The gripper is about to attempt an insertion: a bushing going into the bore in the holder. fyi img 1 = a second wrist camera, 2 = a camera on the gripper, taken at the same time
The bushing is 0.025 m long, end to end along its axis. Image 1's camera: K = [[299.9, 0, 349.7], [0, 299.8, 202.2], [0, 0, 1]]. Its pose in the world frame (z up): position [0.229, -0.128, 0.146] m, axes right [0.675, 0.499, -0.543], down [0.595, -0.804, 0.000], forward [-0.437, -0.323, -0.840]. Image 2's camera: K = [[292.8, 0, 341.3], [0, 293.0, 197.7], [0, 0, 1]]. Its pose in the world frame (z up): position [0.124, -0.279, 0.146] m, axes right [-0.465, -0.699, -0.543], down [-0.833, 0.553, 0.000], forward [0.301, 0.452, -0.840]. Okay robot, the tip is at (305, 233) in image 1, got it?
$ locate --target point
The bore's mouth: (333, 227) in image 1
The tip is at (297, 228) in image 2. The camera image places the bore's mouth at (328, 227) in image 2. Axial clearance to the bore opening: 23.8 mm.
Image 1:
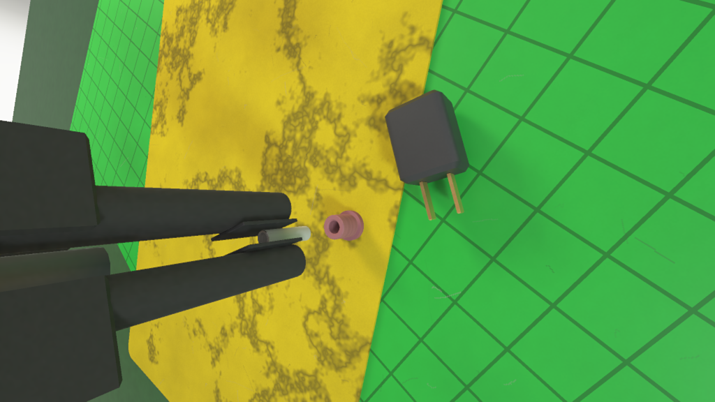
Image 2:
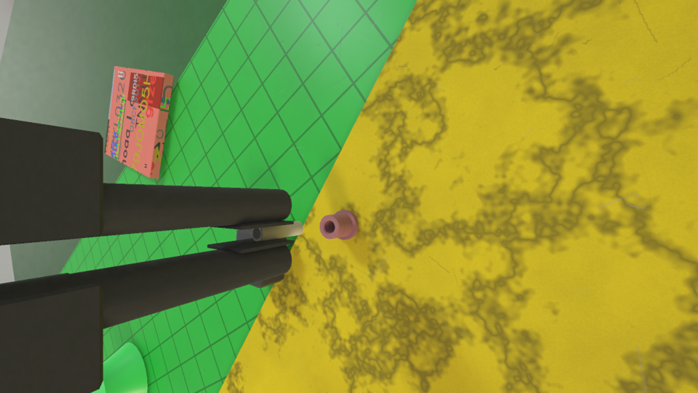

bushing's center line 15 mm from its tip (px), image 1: (281, 236)
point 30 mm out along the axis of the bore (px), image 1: (293, 231)
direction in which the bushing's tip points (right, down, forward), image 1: [0.54, 0.00, 0.84]
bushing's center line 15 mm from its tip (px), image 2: (274, 231)
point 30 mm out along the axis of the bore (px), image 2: (290, 232)
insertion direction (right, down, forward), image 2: [0.54, 0.00, 0.84]
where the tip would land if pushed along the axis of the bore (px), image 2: (327, 224)
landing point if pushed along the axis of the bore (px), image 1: (335, 229)
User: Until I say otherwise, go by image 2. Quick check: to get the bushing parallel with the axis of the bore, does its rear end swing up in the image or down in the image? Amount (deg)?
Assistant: 0°
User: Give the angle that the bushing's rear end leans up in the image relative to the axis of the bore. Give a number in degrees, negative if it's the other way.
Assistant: 0
